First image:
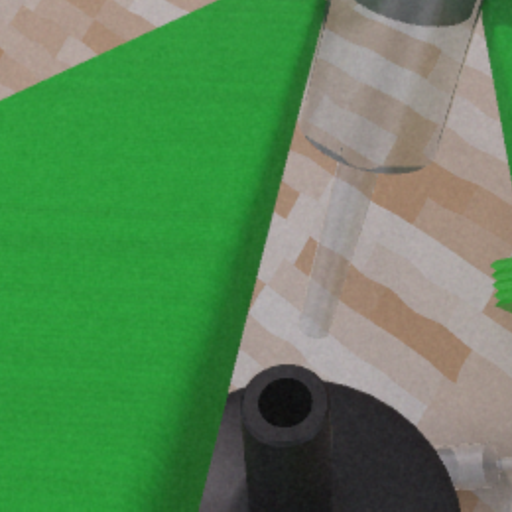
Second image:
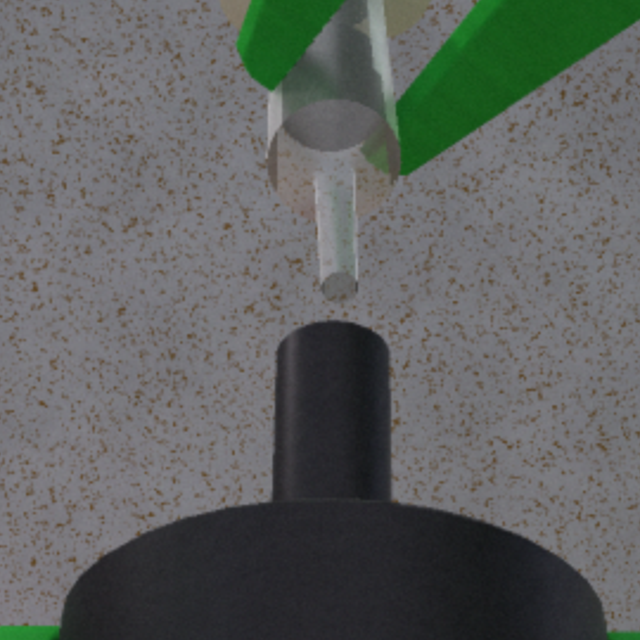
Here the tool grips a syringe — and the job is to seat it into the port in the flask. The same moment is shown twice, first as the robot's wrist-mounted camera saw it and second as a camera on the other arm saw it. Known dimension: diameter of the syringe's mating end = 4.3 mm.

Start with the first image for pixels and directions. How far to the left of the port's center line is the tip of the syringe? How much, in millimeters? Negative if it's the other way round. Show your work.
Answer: Tip at (314, 327), port at (285, 402)
Gap along the axis ≈ 10.5 mm
Pushed straight in, it lands at (315, 384)
Its miss has a component of 30.9 px to the right
Scale that way ≈ 9.13 px/mm
Offset = 30.9 / 9.13 = 3.4 mm
Answer: -3.4

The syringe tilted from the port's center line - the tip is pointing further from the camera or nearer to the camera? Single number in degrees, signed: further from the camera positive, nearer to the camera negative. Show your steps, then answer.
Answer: Tip at (314, 327)
30 mm back along its center line: (381, 84)
If it were straight, that would be at (308, 126)
The difference has a component of 51.2 px further from the camera
At about 7.68 px/mm, that's 51.2 / 7.68 = 6.7 mm
Its back end leans asin(6.7 / 30) = 13° that way, so its tip points nearer to the camera
Answer: -13

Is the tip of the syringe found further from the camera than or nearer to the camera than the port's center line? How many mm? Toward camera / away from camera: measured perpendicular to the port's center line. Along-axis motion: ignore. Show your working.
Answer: The first image: tip at (314, 327), port at (285, 402)
The second image: tip at (339, 287), port at (333, 352)
Let g be the gap along the axis, d the offset away from the first image's camera, and s the offset to the right in the first image
s ≈ 3.4 mm
In the first image it looks 7.1 mm out along the axis: 0.53 g + 0.85 d - 0.02 s = 7.1
In the second image it looks 6.0 mm out along the axis: 0.8 g - 0.37 d - 0.47 s = 6.0
Solving: g = 10.4 mm, d = 1.9 mm
Answer: 1.9 mm further

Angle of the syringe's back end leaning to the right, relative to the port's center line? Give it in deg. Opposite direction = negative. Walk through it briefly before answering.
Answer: Tip at (314, 327)
30 mm back along its center line: (381, 84)
If it were straight, that would be at (308, 126)
The difference has a component of 77.1 px to the right
At about 10.68 px/mm, that's 77.1 / 10.68 = 7.2 mm
Its back end leans asin(7.2 / 30) = 14° that way, so its tip points to the left
Answer: 14
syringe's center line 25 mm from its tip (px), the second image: (333, 161)
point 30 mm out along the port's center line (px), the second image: (334, 104)
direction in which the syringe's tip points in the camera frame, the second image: [-0.02, 0.67, -0.74]
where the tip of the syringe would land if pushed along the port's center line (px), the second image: (339, 379)

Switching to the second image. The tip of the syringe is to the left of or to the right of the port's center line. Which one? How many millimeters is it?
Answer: 0.6 mm right

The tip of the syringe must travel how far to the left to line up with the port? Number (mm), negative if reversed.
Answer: 0.6

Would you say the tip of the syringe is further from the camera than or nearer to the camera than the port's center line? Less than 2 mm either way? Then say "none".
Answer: further

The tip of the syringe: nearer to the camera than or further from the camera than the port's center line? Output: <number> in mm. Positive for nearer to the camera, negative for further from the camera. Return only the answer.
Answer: -3.9
